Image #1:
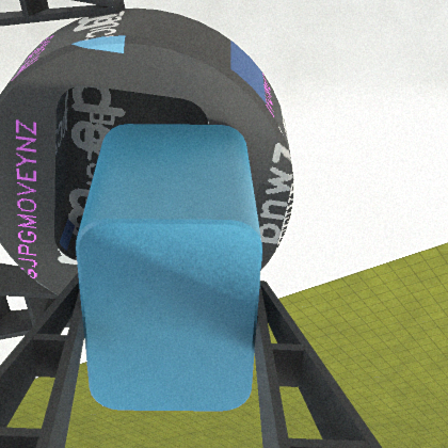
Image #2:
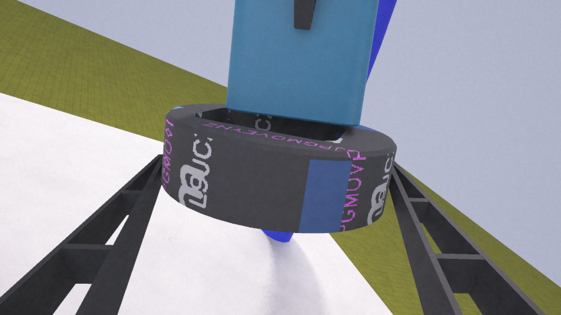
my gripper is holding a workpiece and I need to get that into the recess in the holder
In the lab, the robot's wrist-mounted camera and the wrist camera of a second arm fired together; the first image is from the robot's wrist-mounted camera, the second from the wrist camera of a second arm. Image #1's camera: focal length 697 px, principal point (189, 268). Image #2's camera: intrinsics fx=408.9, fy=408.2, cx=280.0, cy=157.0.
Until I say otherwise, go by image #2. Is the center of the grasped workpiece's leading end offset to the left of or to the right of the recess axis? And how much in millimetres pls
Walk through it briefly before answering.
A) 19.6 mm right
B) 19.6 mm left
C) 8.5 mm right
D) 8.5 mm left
Leading end at (295, 114), recess at (273, 122)
Gap along the axis ≈ 2.5 mm
Pushed straight in, it lands at (294, 120)
Its miss has a component of 20.5 px to the right
Scale that way ≈ 2.4 px/mm
Offset = 20.5 / 2.4 = 8.5 mm
Answer: C
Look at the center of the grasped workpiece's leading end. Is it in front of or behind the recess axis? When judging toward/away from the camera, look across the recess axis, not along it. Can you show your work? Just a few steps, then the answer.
Image #2: leading end at (295, 114), recess at (273, 122)
Image #1: leading end at (174, 213), recess at (127, 186)
Let g be the gap along the axis, d the offset away from image #2's camera, and s the offset to the right in image #2
s ≈ 8.5 mm
In image #2 it looks 4.4 mm out along the axis: 0.99 g + 0.16 d = 4.4
In image #1 it looks 14.9 mm across the axis (right is positive): 0.93 d + 0.38 s = 14.9
Solving: g = 2.4 mm, d = 12.5 mm
Answer: behind
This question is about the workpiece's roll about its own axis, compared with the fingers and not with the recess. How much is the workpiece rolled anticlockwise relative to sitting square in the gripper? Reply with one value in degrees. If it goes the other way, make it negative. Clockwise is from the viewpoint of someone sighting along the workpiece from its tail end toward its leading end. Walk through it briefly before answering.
Across its leading end, its midline runs from (235, 106) to (356, 122)
Square in the fingers, that would run from (236, 106) to (356, 123)
So it's rolled about 2° anticlockwise
Answer: 2
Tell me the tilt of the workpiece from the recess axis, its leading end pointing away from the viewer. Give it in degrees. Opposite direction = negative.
-3
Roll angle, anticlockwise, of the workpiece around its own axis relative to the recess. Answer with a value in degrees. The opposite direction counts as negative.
7
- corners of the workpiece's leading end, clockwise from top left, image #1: (103, 125), (245, 126), (236, 289), (113, 288)
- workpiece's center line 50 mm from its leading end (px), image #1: (169, 321)
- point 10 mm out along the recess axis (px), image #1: (122, 204)
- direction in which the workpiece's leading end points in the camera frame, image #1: [0.00, -0.56, 0.83]
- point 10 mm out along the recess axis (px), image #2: (276, 97)
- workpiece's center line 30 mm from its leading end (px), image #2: (303, 42)
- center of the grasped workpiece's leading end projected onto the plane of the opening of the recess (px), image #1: (175, 208)
